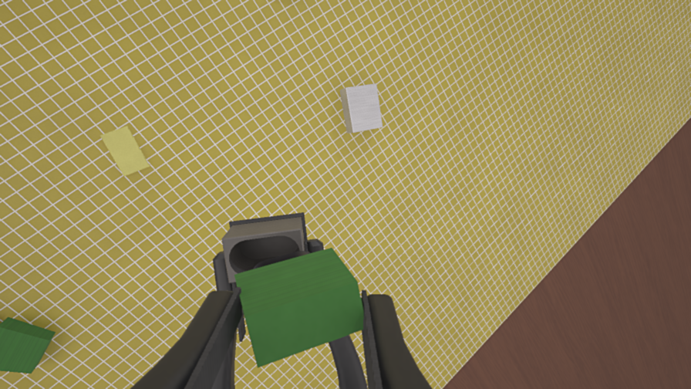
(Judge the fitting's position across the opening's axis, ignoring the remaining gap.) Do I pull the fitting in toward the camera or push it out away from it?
Pull it in toward the camera, 1 mm.

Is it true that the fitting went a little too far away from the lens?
Yes

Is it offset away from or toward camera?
Away

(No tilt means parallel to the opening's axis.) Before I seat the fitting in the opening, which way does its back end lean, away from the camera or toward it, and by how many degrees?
Toward the camera, by 9 degrees.

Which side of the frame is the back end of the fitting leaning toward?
Right

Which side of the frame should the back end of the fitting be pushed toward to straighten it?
Left

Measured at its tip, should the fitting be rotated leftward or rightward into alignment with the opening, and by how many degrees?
Rightward, 8°

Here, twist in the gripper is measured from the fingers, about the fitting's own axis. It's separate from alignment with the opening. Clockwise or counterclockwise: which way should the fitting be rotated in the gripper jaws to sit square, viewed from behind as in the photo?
Clockwise

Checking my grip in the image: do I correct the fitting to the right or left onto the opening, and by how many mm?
Left, 7 mm

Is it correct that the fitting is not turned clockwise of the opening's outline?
Yes

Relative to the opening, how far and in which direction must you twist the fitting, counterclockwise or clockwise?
Twist it 5° clockwise.
